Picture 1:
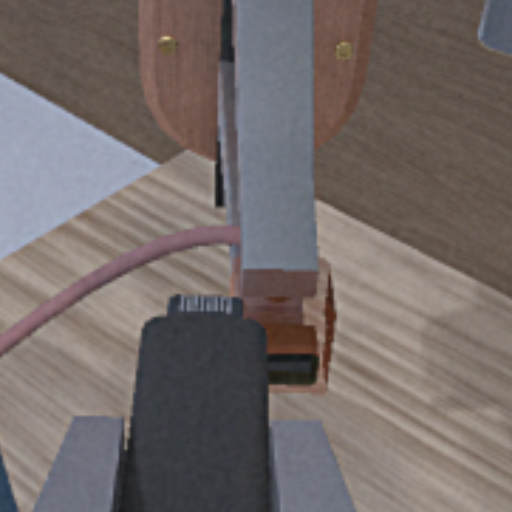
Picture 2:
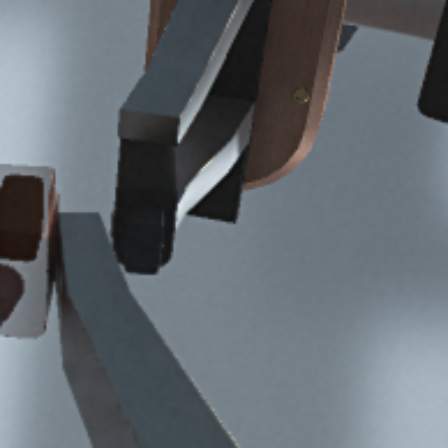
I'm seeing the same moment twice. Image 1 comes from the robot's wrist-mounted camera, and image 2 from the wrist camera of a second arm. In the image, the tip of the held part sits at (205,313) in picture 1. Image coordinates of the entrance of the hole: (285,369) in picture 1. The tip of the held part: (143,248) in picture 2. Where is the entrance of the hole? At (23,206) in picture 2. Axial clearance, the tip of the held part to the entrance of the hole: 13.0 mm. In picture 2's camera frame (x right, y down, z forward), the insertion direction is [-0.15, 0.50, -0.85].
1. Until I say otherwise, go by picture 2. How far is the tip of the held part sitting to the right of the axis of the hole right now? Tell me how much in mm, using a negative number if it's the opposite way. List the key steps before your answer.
Tip at (143,248), hole at (23,206)
Gap along the axis ≈ 13.0 mm
Pushed straight in, it lands at (142,287)
Its miss has a component of 130.0 px to the right
Scale that way ≈ 6.19 px/mm
Offset = 130.0 / 6.19 = 21.0 mm
=> 21.0

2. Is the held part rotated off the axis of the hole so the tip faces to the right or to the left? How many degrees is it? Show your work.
Tip at (143,248)
50 mm back along its center line: (145,145)
If it were straight, that would be at (147,140)
The difference has a component of 1.2 px to the left
At about 4.47 px/mm, that's 1.2 / 4.47 = 0.3 mm
Its rear end leans asin(0.3 / 50) = 0° that way
=> 0 degrees

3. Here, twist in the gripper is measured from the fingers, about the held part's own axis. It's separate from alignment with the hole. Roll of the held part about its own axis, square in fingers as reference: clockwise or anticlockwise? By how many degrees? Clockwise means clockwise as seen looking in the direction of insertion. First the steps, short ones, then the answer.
Across its tip, its midline runs from (125,247) to (161,250)
Square in the fingers, that would run from (125,247) to (161,250)
So it's rolled about 0°
=> 0 degrees

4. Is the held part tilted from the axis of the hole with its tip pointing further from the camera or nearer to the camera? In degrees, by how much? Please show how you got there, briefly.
Tip at (143,248)
50 mm back along its center line: (145,145)
If it were straight, that would be at (147,140)
The difference has a component of 5.3 px further from the camera
At about 4.16 px/mm, that's 5.3 / 4.16 = 1.3 mm
Its rear end leans asin(1.3 / 50) = 1° that way, so its tip points nearer to the camera
=> Nearer, 1 degree

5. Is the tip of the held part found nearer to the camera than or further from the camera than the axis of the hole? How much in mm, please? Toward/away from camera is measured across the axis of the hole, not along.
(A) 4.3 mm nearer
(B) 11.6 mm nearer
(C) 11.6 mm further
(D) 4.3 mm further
C

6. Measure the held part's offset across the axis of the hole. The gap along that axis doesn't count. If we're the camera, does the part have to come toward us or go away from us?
toward us
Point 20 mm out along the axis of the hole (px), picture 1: (291,452)
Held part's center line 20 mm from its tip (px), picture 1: (200,405)
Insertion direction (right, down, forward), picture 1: [0.00, -0.69, 0.72]
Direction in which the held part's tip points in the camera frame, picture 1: [0.03, -0.70, 0.72]
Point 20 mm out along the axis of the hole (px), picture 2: (38,156)
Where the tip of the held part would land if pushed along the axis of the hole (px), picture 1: (206,262)

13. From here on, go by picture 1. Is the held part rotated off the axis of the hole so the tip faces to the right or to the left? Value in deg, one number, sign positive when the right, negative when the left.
1

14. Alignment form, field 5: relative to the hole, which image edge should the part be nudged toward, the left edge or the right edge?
Right edge

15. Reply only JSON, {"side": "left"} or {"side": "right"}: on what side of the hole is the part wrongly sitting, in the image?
{"side": "left"}

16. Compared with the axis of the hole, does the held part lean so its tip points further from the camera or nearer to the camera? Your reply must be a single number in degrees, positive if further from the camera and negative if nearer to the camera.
0

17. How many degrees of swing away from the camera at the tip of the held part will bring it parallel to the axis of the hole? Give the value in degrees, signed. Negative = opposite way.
0
